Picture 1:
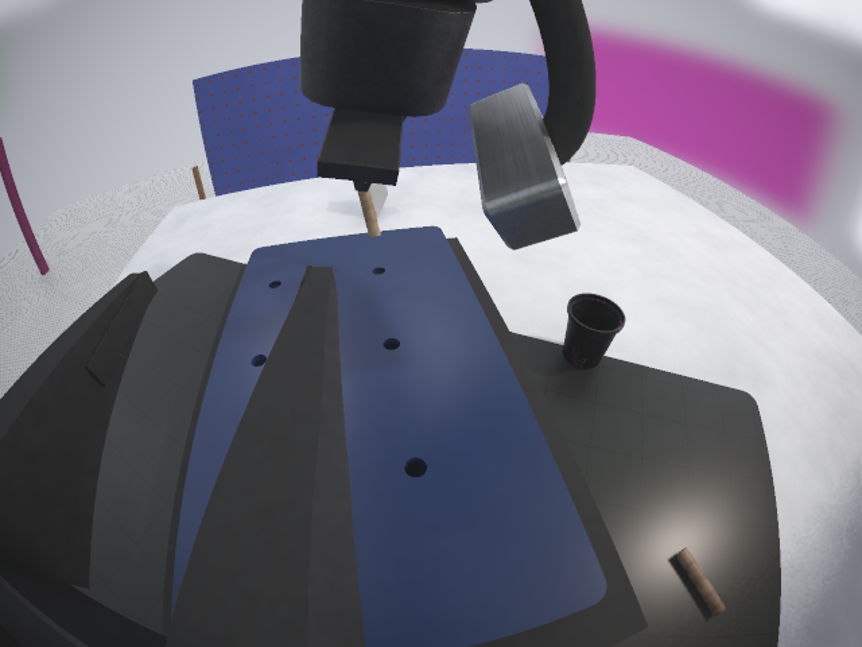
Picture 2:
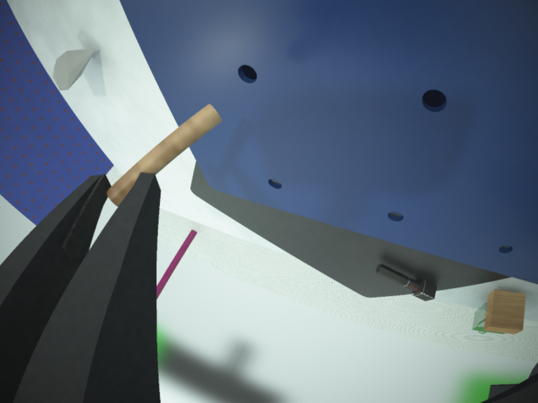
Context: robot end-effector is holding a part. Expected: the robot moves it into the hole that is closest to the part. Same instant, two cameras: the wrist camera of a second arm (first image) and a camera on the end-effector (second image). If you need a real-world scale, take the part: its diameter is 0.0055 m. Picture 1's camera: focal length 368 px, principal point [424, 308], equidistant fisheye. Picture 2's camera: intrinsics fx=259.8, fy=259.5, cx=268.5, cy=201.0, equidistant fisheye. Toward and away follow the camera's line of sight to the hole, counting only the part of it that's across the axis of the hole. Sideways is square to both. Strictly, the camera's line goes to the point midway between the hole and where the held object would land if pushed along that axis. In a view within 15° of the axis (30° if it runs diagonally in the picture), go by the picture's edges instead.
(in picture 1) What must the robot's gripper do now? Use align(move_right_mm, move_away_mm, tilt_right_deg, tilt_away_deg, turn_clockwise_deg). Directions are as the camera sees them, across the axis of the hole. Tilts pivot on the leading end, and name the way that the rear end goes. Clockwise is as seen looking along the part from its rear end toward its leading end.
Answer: align(0.2, 1.6, 9, -28, 0)
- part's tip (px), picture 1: [375, 236]
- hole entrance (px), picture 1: [378, 270]
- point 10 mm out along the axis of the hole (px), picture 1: [377, 253]
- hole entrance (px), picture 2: [247, 74]
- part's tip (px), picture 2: [215, 112]
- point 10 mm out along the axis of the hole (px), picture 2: [229, 91]
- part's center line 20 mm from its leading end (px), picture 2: [151, 163]
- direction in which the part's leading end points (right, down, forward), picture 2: [0.76, -0.64, 0.11]
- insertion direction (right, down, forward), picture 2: [0.42, -0.77, 0.47]
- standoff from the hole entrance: 19.4 mm
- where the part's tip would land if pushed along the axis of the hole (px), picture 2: [252, 75]
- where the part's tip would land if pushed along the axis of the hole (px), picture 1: [378, 272]
